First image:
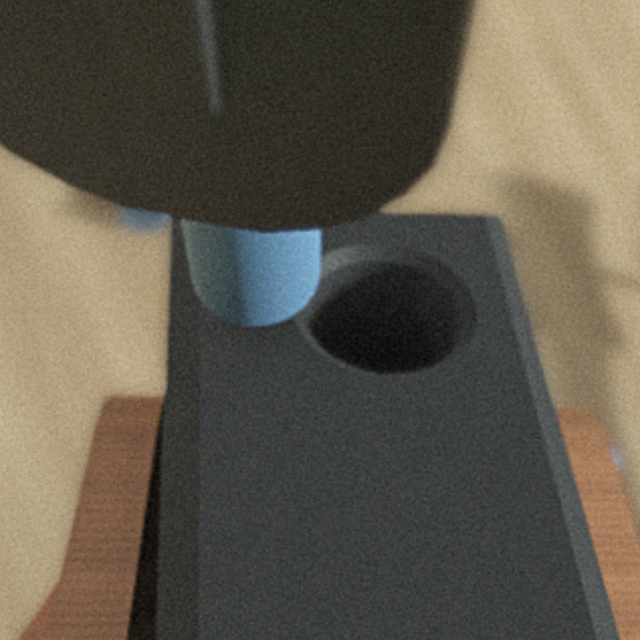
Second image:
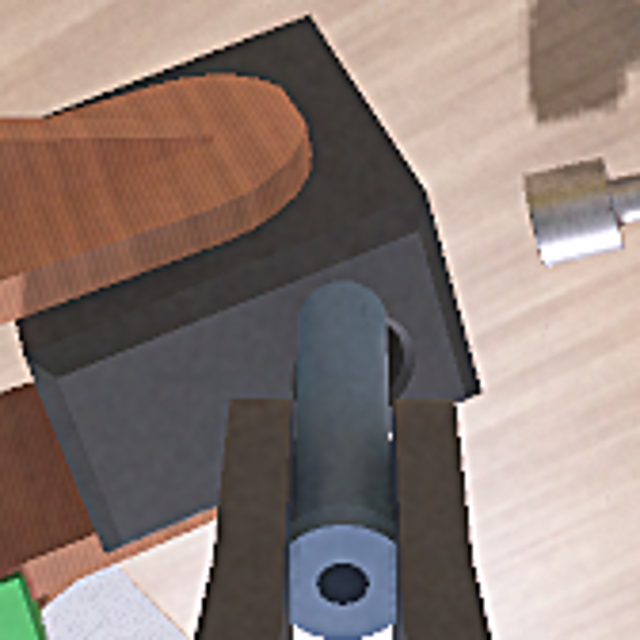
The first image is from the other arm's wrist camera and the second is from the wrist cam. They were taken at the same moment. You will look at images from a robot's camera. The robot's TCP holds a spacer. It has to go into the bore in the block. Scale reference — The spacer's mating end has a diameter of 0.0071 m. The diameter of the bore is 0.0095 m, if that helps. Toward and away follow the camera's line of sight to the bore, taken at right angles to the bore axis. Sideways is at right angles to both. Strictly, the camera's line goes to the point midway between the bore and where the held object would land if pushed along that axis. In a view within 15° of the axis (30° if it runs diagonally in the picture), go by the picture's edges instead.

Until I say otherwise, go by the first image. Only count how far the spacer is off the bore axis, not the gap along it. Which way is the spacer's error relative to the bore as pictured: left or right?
Left

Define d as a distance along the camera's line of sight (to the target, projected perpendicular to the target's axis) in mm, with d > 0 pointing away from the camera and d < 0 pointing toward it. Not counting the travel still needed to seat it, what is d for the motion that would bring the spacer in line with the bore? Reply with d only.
1.0

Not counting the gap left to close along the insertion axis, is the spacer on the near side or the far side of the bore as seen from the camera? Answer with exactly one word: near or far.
near

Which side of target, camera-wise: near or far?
Near.

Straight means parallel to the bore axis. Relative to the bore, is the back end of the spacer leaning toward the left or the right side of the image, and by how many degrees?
Toward the left side, 2.2 degrees

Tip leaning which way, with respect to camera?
Away from the camera.
